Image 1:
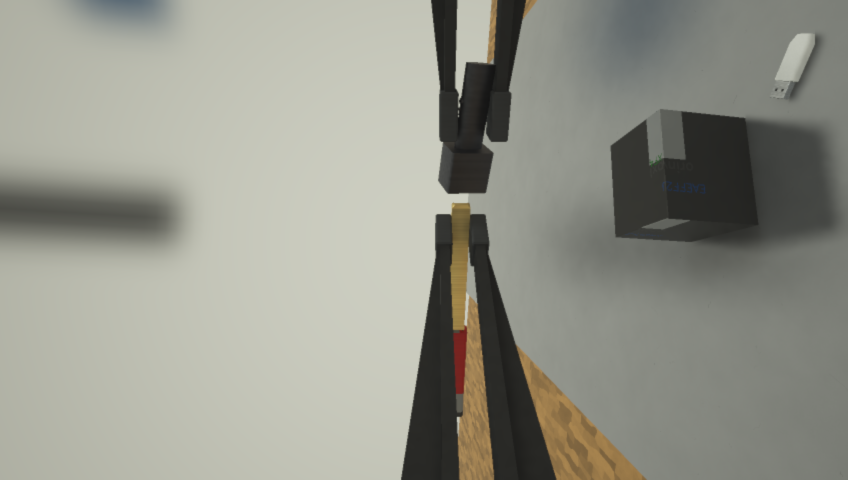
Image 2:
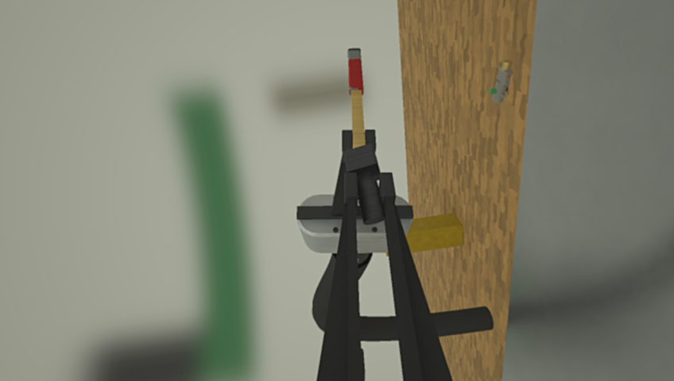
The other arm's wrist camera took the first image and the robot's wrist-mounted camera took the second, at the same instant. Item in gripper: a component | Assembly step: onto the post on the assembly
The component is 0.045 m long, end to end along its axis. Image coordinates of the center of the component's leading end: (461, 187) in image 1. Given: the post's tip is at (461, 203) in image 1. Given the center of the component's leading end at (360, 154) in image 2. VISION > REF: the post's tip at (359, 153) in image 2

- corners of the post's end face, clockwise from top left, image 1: (452, 202), (469, 202), (470, 205), (452, 205)
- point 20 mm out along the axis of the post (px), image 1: (462, 153)
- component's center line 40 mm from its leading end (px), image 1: (478, 78)
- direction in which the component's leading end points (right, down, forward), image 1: [-0.11, 0.85, 0.51]
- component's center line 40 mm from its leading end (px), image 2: (372, 212)
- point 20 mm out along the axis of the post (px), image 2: (360, 178)
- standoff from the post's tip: 5.5 mm
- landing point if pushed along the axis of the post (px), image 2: (360, 148)
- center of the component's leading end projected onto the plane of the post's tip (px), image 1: (461, 199)
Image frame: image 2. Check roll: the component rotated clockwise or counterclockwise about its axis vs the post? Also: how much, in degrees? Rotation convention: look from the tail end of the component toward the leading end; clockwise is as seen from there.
counterclockwise, 16°
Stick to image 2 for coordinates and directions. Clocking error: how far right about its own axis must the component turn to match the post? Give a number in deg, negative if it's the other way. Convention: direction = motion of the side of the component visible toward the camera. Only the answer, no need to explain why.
16
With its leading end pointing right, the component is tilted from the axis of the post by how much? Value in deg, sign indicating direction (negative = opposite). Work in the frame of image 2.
-6
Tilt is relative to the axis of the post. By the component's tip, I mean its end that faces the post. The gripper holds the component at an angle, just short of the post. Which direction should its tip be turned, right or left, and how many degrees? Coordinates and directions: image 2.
Right, 6 degrees
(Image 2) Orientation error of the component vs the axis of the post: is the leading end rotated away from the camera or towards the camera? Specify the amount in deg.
towards, 1°
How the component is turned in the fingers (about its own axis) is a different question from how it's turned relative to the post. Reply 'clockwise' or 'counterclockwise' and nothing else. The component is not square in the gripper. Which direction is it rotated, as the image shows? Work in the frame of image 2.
counterclockwise
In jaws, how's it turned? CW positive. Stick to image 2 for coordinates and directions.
-16°
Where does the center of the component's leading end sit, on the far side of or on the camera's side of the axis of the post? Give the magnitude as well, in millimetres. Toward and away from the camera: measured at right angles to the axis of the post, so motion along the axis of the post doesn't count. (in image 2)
camera's side, 3.8 mm
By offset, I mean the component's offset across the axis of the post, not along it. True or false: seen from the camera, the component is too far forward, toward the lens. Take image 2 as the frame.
True
